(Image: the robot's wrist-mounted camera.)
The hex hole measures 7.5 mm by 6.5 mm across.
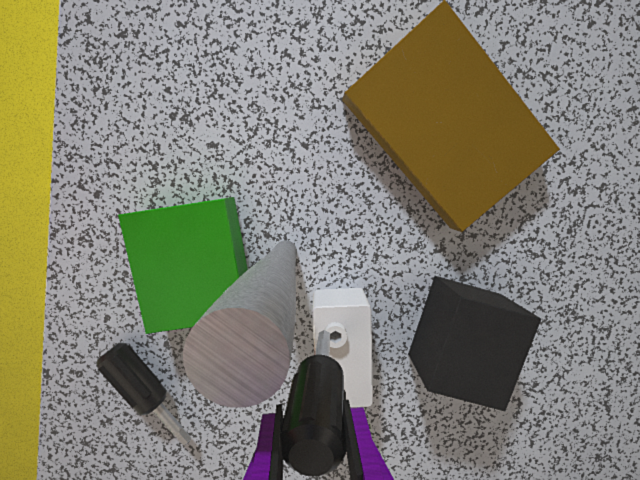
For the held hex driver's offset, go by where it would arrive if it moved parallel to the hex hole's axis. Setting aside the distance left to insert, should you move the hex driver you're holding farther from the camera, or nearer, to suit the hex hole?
Farther
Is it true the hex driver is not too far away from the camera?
Yes
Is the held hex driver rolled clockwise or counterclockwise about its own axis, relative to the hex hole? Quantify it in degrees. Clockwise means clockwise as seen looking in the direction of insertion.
0 deg
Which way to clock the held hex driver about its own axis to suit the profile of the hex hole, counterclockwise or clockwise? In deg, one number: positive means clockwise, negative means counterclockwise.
0
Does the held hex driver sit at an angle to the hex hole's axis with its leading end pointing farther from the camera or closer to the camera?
Closer
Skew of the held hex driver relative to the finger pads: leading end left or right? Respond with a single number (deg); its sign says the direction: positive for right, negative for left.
+7
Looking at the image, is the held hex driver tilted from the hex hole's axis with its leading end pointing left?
No
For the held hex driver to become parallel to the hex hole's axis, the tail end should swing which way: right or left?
Right
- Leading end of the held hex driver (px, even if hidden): (324, 335)
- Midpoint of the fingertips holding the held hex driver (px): (313, 419)
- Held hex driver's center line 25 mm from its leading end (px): (321, 362)
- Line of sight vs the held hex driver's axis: 29 deg
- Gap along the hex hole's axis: 8.8 mm
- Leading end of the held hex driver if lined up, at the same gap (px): (336, 343)
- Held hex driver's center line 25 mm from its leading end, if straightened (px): (325, 357)
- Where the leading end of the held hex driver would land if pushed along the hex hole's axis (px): (324, 328)
